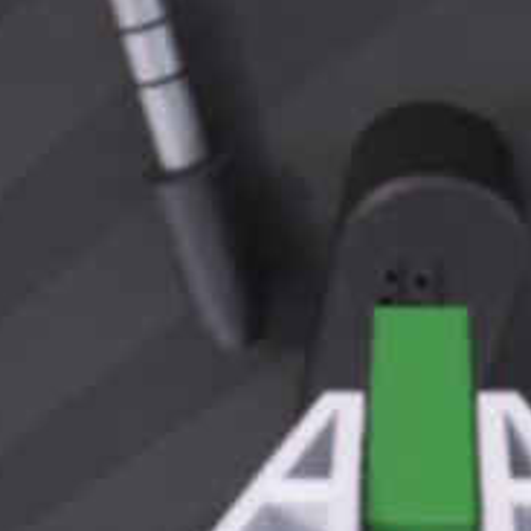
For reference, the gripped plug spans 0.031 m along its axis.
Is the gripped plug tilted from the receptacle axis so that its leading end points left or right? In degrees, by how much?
right, 0.6°
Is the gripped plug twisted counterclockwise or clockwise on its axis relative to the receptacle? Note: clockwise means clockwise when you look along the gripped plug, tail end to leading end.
counterclockwise
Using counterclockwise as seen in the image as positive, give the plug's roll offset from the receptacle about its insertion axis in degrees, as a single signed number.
13.5
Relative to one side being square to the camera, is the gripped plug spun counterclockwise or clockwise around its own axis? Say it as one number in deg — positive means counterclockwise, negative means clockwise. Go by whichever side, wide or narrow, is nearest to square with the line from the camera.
0.0
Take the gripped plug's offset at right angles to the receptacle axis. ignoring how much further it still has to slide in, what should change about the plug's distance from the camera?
make it farther
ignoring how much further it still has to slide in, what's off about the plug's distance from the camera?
it's too close
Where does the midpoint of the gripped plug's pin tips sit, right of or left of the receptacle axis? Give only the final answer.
right
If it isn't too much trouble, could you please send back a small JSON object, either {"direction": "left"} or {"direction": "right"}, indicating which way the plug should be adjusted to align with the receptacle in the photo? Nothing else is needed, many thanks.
{"direction": "left"}
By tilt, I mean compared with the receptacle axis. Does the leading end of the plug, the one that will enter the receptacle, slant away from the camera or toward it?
toward
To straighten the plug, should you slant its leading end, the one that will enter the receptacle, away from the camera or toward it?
away
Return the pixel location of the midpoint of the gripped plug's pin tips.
[420, 293]
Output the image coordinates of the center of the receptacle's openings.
[400, 305]
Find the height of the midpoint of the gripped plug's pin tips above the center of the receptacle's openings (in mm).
20.4 mm
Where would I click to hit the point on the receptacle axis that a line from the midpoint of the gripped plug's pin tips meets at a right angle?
[400, 407]
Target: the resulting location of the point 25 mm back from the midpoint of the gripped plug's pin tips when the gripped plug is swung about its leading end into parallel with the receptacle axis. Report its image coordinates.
[424, 460]
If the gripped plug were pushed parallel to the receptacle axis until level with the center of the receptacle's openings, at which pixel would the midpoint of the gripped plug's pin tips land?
[418, 201]
